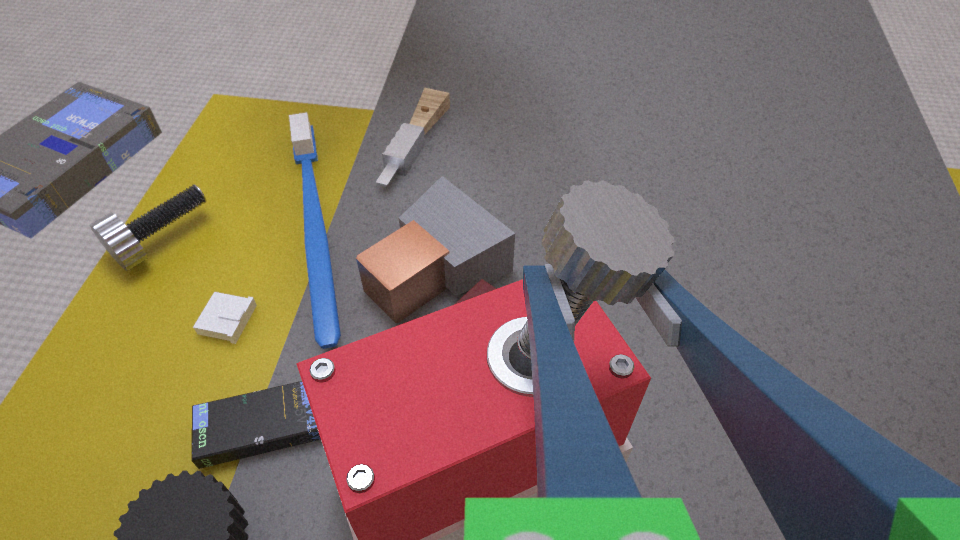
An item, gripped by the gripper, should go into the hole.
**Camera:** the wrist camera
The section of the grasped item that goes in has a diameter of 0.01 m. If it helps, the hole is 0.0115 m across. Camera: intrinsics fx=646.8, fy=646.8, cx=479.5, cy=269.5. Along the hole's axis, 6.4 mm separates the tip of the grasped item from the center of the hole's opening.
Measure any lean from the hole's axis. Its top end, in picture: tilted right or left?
right

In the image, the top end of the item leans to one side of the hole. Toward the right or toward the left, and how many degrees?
Toward the right, 16.7°

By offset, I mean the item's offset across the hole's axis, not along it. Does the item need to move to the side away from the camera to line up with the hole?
Yes

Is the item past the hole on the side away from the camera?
No

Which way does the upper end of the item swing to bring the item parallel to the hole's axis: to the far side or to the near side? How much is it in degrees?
near side, 2.8 degrees

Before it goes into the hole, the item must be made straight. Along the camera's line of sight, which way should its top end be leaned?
Toward the camera

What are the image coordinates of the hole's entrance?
[531, 352]

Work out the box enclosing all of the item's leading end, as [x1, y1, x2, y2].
[516, 328, 553, 362]

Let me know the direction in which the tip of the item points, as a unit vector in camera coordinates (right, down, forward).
[-0.29, 0.60, 0.74]

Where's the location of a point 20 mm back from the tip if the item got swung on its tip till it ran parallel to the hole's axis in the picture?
[541, 296]

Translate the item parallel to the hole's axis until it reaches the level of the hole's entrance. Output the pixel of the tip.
[533, 358]
